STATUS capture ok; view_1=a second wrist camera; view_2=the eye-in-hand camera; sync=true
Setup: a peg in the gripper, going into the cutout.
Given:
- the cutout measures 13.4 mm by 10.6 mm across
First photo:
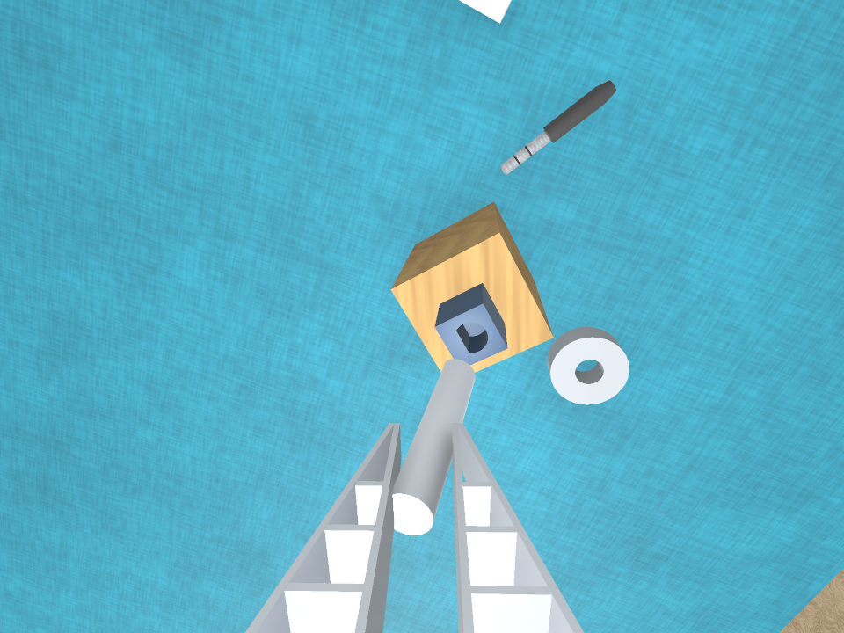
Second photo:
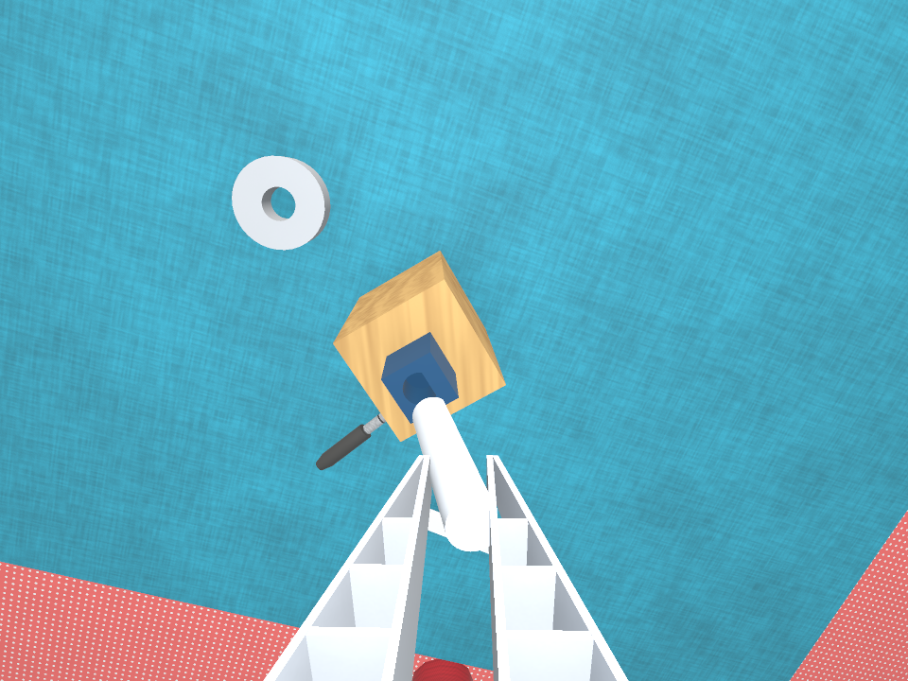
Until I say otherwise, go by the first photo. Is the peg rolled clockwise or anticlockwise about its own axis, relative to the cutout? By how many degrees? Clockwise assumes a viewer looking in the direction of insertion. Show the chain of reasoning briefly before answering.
Across its tip, its midline runs from (442, 373) to (471, 377)
Matched to the cutout, that would run from (444, 379) to (469, 370)
So it's rolled about 29° clockwise
So: 29° clockwise

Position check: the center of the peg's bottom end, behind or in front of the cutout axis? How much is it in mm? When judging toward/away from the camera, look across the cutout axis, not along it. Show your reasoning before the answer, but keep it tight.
The first photo: tip at (456, 375), cutout at (471, 337)
The second photo: tip at (432, 415), cutout at (420, 388)
Let g be the gap along the axis, d the offset away from the first photo's camera, and s the offset to the right in the first photo
s ≈ -4.4 mm
In the first photo it looks 13.3 mm out along the axis: 0.41 g + 0.91 d + 0.03 s = 13.3
In the second photo it looks 8.7 mm out along the axis: 0.39 g - 0.92 d + 0.03 s = 8.7
Solving: g = 27.9 mm, d = 2.2 mm
So: 2.2 mm behind

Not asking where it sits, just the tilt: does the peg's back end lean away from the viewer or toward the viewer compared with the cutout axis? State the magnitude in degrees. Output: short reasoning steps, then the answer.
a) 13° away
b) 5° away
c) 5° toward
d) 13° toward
If it were straight, the peg would be seen about 29° from end-on
It's seen about 34° from end-on
Its back end leans 34 - 29 = 5° away from the viewer, so its tip points toward the viewer
So: b

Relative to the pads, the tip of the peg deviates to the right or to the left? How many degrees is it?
13° right

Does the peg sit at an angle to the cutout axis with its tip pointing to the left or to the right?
Right

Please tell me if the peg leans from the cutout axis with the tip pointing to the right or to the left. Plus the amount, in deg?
8° right
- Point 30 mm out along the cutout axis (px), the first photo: (469, 373)
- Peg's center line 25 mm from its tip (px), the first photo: (440, 419)
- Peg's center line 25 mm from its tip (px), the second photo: (445, 449)
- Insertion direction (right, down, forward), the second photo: [-0.04, -0.30, 0.95]
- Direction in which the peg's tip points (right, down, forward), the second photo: [-0.19, -0.23, 0.95]
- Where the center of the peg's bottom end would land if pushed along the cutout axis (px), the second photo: (431, 383)
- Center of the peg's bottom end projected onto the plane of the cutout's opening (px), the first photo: (459, 341)

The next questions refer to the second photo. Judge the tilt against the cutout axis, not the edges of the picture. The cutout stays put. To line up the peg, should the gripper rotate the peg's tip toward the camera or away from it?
Rotate the tip 4° toward the camera.

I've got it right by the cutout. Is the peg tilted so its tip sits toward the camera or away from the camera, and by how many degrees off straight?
Tip away from the camera, 4°
